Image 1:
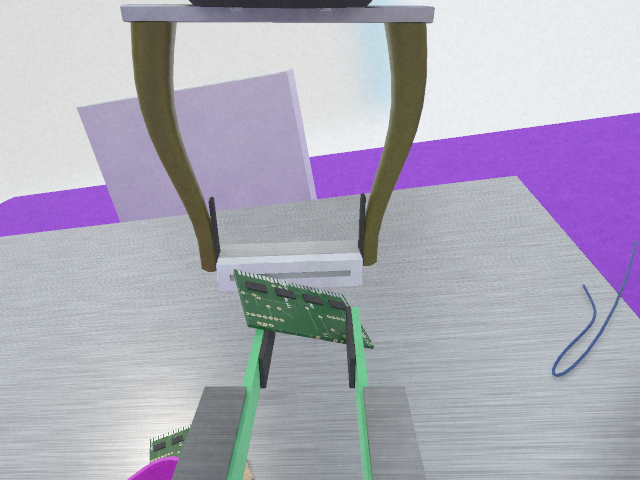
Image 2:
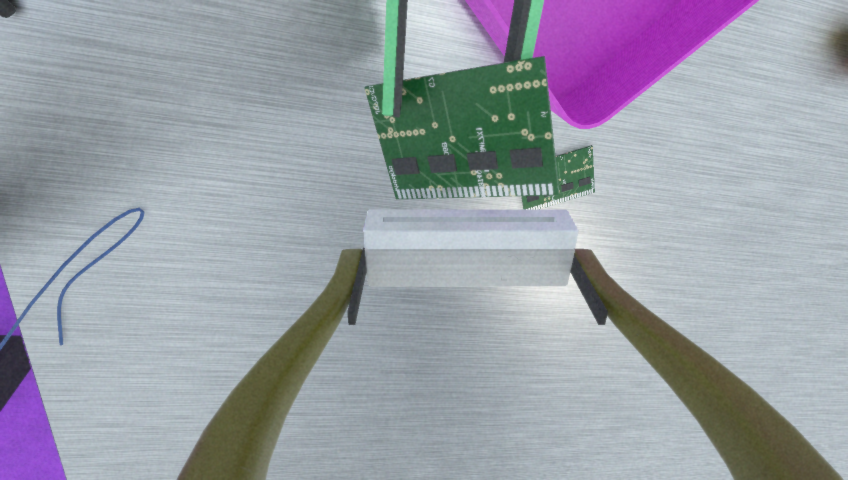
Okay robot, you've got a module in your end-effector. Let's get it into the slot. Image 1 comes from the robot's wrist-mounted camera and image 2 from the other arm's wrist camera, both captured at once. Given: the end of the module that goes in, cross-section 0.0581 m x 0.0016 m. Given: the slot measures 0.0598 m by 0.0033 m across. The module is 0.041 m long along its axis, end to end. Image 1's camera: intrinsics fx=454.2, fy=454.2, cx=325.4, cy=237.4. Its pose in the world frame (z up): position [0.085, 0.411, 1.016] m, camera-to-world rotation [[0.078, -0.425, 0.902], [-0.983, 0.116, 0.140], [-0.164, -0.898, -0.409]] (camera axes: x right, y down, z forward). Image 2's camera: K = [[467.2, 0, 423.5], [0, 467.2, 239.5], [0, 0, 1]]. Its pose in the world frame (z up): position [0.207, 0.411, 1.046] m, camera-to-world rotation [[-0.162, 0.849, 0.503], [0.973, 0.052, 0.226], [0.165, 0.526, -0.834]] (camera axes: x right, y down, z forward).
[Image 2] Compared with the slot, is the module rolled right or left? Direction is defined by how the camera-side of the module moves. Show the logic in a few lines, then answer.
Across its leading end, its midline runs from (399, 198) to (556, 194)
Matched to the slot, that would run from (389, 213) to (555, 178)
So it's rolled about 25° left
Final answer: Left

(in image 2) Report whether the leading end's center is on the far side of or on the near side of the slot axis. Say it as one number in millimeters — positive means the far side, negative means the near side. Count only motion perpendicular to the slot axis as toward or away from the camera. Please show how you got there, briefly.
Image 2: leading end at (470, 196), slot at (469, 219)
Image 1: leading end at (291, 283), slot at (290, 275)
Let g be the gap along the axis, d the offset away from image 2's camera, and s the offset to the right in image 2
s ≈ 0.1 mm
In image 2 it looks 7.6 mm out along the axis: 0.87 g + 0.49 d = 7.6
In image 1 it looks 3.9 mm out along the axis: 0.48 g + 0.87 d - 0.09 s = 3.9
Solving: g = 9.0 mm, d = -0.5 mm
Final answer: -0.5

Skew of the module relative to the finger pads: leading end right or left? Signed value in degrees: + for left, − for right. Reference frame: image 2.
-18

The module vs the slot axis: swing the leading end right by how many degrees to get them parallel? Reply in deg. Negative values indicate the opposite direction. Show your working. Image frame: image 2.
Leading end at (470, 196)
30 mm back along its center line: (452, 108)
If it were straight, that would be at (476, 107)
The difference has a component of 23.2 px left
At about 3.3 px/mm, that's 23.2 / 3.3 = 7.0 mm
Its rear end leans asin(7.0 / 30) = 13° that way, so its leading end points right
Final answer: -13

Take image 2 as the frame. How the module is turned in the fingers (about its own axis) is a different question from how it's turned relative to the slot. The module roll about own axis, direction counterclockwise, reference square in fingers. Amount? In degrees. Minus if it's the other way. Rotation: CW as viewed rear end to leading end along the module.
-26

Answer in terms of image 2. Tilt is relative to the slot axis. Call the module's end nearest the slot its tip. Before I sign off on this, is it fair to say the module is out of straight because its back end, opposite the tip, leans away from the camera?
Yes

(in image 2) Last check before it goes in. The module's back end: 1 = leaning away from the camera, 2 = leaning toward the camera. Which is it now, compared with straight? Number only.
1
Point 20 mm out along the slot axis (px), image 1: (291, 296)
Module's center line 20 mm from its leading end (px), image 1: (302, 308)
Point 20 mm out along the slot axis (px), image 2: (472, 165)
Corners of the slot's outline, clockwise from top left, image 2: (383, 217), (554, 217), (556, 221), (382, 221)
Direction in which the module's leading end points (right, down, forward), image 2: [0.23, 0.86, 0.45]
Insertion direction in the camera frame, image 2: [0.00, 0.85, 0.53]
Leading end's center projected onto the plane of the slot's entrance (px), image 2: (469, 220)
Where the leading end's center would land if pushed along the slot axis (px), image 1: (290, 274)

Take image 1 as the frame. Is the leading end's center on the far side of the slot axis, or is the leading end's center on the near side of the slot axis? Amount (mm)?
Near side, 0.5 mm

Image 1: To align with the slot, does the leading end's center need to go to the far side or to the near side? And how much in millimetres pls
Far side, 0.5 mm

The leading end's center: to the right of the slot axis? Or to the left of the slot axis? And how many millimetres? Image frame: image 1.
0.0 mm
